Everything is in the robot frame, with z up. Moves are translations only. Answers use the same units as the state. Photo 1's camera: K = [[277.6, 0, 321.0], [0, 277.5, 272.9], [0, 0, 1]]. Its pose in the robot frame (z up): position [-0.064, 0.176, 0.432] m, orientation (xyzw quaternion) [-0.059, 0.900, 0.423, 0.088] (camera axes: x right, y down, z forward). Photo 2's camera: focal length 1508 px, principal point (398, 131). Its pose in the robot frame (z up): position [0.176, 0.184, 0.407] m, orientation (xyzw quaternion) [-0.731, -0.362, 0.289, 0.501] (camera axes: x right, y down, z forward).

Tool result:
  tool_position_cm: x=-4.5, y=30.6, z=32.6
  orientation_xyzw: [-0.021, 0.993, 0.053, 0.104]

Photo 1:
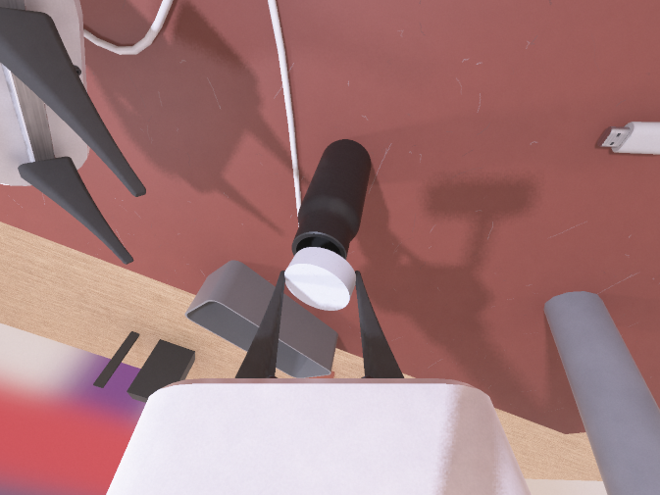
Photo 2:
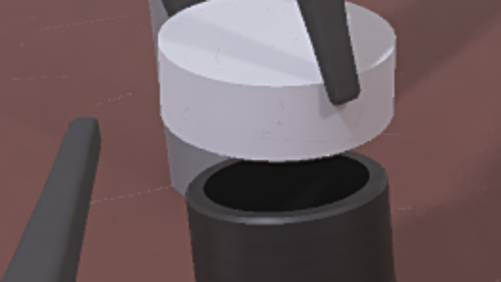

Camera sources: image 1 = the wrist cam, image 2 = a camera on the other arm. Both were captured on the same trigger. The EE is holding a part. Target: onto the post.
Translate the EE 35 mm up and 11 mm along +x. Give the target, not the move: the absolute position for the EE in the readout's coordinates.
x=-3.4, y=30.6, z=36.1
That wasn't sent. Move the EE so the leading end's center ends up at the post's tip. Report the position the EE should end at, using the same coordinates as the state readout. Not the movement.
x=-3.9, y=30.3, z=31.5
